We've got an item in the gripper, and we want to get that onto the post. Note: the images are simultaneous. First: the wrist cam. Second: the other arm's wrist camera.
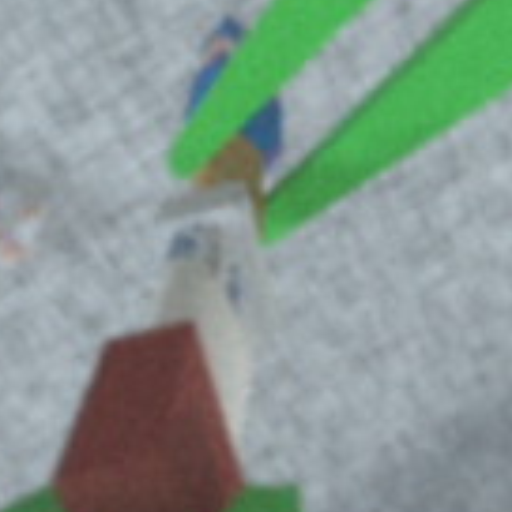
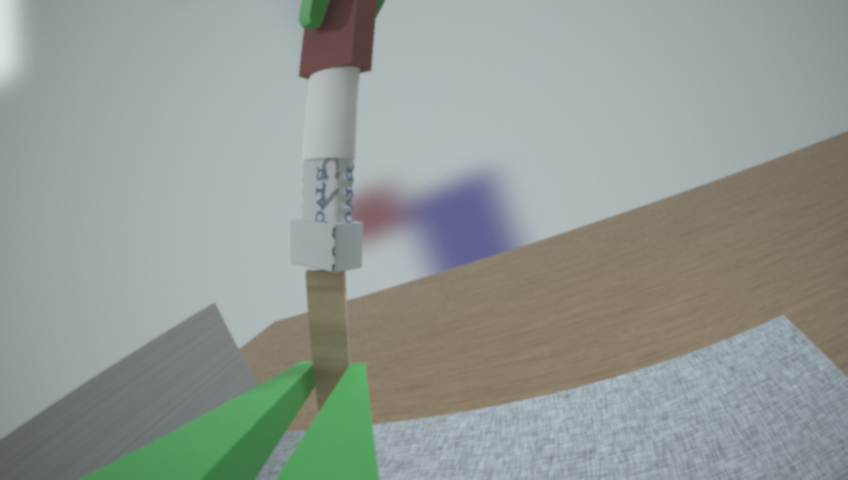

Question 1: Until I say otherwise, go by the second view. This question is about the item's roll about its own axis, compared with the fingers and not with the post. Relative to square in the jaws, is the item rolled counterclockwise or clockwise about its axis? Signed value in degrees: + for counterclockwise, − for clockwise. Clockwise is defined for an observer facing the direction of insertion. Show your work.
Across its leading end, its midline runs from [310, 267] to [338, 263]
Square in the fingers, that would run from [308, 267] to [341, 263]
So it's rolled about 13° counterclockwise
Final answer: 13
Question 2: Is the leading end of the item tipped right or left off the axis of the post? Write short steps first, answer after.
Leading end at [325, 265]
50 mm back along its center line: [334, 68]
If it were straight, that would be at [324, 69]
The difference has a component of 9.4 px right
At about 3.9 px/mm, that's 9.4 / 3.9 = 2.4 mm
Its tail end leans asin(2.4 / 50) = 3° that way, so its leading end points left
Final answer: left
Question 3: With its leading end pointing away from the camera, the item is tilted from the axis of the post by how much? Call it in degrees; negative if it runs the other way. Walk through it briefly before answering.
If it were straight, the item would be seen about 81° from end-on
It's seen about 80° from end-on
Its tail end leans 81 - 80 = 1° toward the camera, so its leading end points away from the camera
Final answer: 1
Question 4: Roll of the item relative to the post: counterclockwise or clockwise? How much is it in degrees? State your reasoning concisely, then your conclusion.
Across its leading end, its midline runs from [310, 267] to [338, 263]
Matched to the post, that would run from [320, 268] to [329, 262]
So it's rolled about 33° clockwise
Final answer: 33° clockwise
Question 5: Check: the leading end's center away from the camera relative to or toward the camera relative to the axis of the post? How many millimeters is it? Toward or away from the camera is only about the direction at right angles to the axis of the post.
0.2 mm away
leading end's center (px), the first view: [220, 260]
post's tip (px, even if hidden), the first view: [221, 255]
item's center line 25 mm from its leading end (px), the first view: [204, 335]
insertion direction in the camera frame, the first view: [-0.17, -0.18, 0.97]
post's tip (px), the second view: [325, 270]
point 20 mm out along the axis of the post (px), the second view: [322, 190]
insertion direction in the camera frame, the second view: [0.01, 0.99, 0.11]
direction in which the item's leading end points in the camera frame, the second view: [-0.04, 0.99, 0.11]
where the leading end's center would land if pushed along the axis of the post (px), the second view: [325, 270]
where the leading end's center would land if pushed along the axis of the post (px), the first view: [221, 256]
